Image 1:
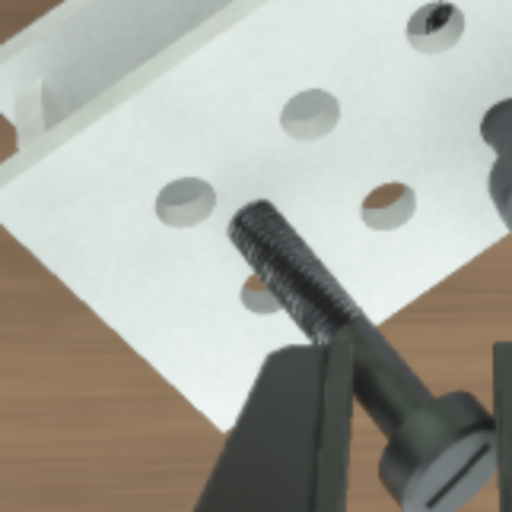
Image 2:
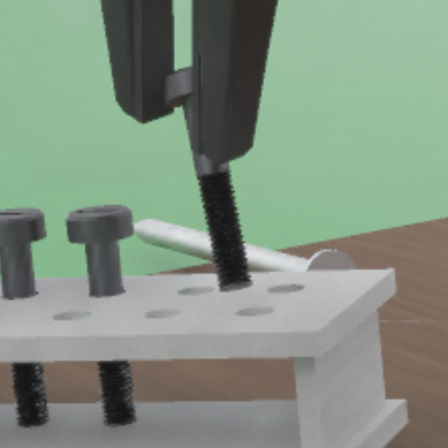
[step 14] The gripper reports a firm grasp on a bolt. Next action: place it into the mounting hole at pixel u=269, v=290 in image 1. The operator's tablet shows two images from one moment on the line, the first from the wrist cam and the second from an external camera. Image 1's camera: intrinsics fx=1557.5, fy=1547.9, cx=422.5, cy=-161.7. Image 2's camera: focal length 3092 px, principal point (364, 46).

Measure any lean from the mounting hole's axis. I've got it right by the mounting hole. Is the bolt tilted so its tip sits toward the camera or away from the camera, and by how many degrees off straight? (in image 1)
Tip toward the camera, 11.6°
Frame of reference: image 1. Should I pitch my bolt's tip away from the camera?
Yes.
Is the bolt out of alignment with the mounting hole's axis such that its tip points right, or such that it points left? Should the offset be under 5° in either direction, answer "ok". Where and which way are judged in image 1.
left
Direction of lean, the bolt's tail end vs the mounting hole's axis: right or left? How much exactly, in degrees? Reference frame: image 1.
right, 17.2°
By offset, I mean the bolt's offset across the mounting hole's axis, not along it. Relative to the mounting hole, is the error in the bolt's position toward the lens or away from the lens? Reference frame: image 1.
Toward the lens
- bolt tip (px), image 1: (250, 220)
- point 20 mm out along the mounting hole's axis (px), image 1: (317, 448)
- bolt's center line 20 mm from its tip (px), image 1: (376, 375)
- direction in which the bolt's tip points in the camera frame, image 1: [-0.58, -0.45, 0.68]
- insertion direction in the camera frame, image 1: [-0.28, -0.39, 0.88]
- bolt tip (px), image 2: (236, 288)
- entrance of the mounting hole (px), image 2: (285, 288)
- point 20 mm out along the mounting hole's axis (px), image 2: (272, 149)
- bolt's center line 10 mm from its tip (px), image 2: (222, 217)
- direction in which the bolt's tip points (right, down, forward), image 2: [0.20, 0.96, -0.20]
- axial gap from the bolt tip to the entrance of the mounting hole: 2 mm
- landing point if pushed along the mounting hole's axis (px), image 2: (237, 305)
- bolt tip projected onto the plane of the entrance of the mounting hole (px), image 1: (245, 204)
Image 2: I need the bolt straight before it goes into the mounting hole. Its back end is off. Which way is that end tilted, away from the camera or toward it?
Away from the camera.
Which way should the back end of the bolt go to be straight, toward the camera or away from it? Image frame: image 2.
Toward the camera, by 19.8°.
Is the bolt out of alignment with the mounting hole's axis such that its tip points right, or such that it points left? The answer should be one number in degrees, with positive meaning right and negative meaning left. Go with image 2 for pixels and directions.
5.8
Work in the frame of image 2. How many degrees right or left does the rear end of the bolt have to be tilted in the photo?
5.8° right.
